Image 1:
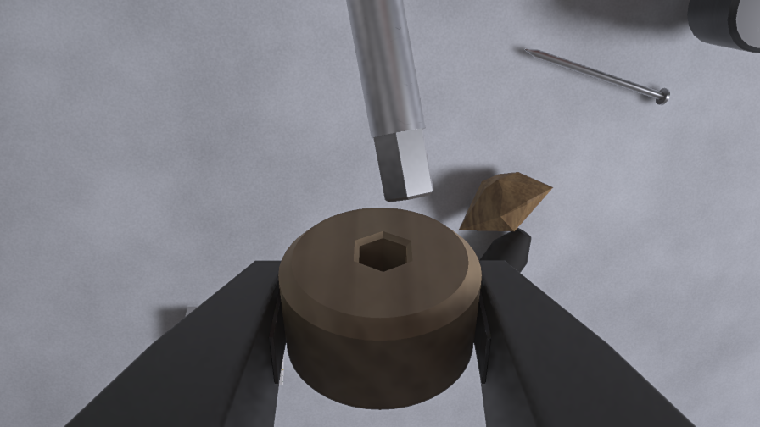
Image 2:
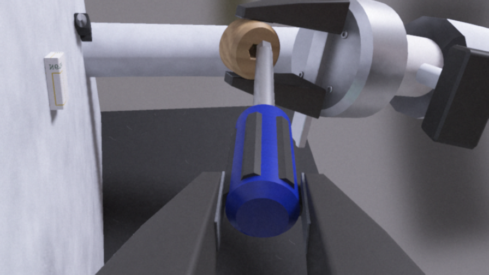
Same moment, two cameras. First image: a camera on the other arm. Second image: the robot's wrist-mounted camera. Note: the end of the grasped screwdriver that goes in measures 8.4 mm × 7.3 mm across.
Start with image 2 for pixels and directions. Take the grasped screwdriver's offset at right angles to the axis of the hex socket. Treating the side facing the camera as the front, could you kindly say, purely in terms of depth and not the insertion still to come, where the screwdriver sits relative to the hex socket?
In front of it

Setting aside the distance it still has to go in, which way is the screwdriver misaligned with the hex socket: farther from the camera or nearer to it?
Nearer

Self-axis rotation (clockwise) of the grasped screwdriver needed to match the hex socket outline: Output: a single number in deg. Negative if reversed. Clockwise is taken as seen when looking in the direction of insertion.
-4

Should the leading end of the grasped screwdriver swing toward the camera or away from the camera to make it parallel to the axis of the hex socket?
Toward

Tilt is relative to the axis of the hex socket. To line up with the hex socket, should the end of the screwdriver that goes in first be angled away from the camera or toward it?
toward
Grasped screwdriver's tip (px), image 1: (410, 197)
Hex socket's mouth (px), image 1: (383, 250)
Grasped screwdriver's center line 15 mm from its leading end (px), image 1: (392, 100)
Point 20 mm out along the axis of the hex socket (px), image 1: (383, 138)
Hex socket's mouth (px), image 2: (256, 51)
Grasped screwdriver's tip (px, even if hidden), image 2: (264, 47)
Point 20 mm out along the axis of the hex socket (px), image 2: (275, 60)
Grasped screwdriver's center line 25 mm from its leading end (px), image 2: (264, 64)
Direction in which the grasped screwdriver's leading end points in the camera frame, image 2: [0.05, -0.52, 0.86]
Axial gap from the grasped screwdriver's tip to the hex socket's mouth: 9.3 mm
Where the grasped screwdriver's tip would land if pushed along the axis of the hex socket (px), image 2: (255, 43)
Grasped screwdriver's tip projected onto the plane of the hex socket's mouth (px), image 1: (408, 246)

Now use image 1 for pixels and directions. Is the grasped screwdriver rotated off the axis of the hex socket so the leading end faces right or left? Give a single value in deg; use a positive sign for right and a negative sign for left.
11

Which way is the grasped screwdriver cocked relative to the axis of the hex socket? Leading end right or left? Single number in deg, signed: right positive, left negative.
11
